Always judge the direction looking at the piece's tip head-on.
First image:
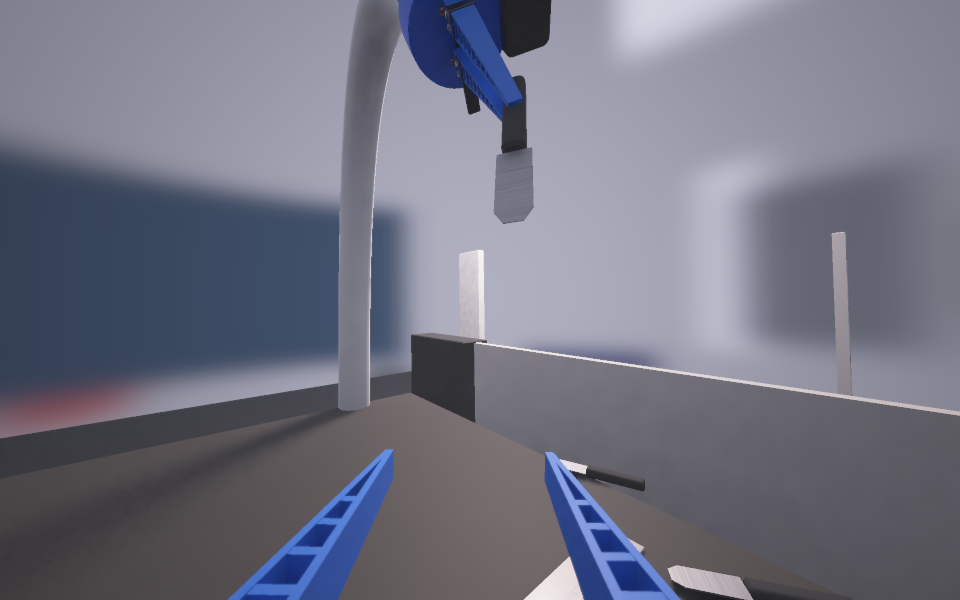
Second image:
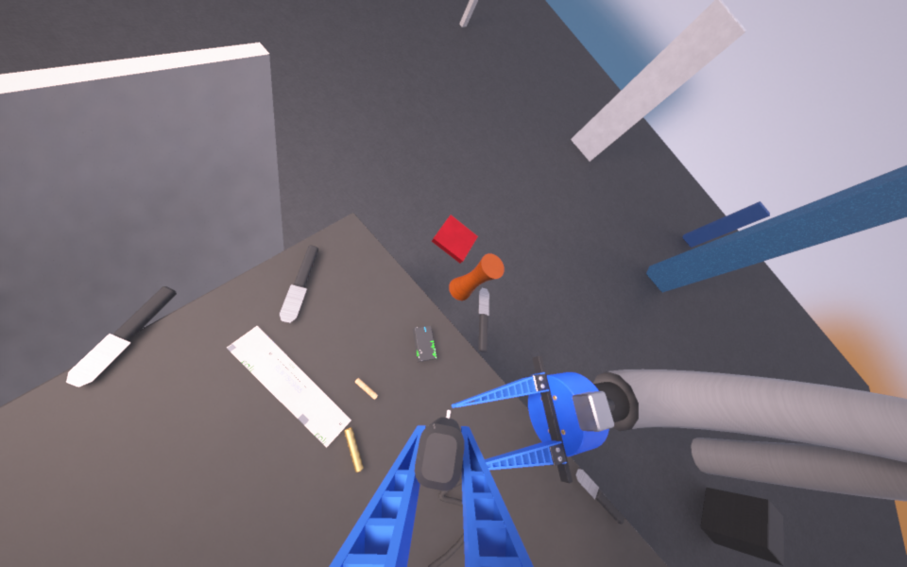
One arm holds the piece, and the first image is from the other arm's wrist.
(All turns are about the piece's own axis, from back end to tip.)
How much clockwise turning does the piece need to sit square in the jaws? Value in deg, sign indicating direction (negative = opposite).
9
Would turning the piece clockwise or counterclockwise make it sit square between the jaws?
Clockwise
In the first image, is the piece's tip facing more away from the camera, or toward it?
Toward
